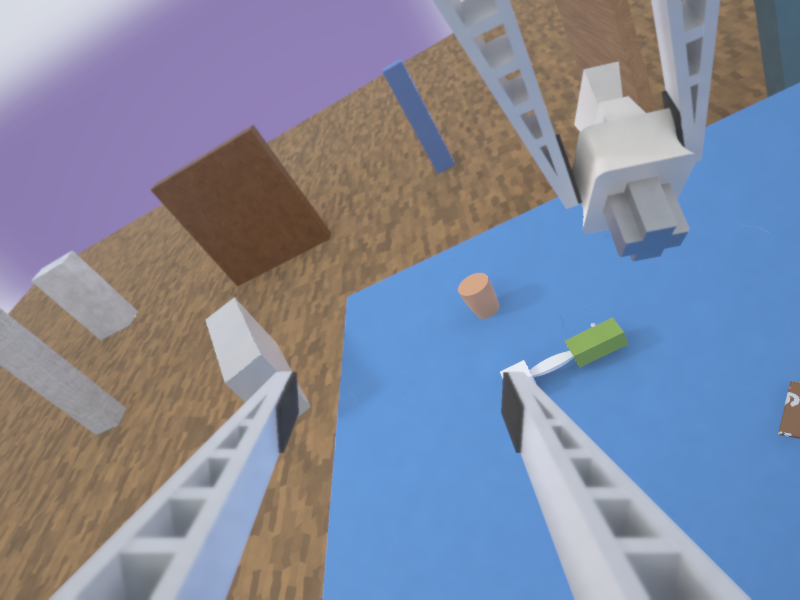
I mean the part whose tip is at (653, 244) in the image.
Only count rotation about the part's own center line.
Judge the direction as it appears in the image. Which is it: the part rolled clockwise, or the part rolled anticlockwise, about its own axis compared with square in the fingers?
Clockwise
